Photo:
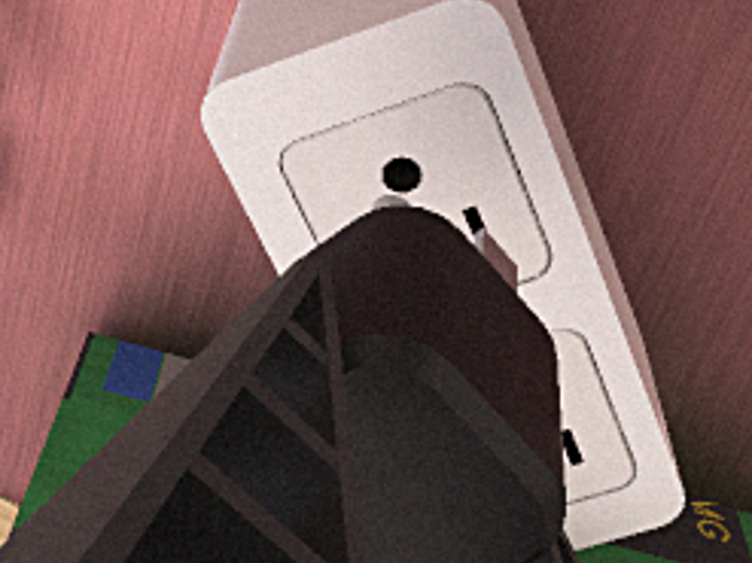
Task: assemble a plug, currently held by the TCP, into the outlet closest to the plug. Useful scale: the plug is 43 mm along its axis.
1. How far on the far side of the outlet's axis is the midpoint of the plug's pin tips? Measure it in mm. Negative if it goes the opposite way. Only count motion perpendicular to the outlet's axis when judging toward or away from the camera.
-6
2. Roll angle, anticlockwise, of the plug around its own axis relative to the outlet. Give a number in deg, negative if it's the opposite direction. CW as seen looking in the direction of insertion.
18
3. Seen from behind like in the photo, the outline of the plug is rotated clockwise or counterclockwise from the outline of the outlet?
counterclockwise
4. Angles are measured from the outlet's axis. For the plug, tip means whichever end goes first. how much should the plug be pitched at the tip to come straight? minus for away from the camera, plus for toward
+2°
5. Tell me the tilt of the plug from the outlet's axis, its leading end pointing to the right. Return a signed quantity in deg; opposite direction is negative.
4
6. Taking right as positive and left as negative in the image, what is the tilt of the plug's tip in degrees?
4°
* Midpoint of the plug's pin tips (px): [424, 246]
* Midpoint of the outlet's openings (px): [418, 212]
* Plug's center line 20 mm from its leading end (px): [412, 344]
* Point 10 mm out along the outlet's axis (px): [418, 253]
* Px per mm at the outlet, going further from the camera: 6.7
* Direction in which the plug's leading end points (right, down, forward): [0.07, -0.42, 0.90]
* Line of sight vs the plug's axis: 30 degrees
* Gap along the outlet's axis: 18 mm
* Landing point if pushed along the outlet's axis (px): [423, 172]
